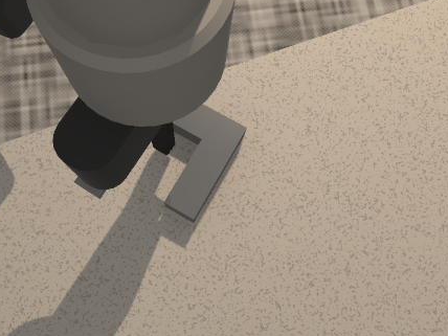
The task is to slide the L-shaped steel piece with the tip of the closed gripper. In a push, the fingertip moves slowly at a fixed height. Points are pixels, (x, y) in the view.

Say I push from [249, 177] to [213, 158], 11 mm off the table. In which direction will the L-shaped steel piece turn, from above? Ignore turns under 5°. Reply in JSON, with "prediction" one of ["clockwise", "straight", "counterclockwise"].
{"prediction": "straight"}
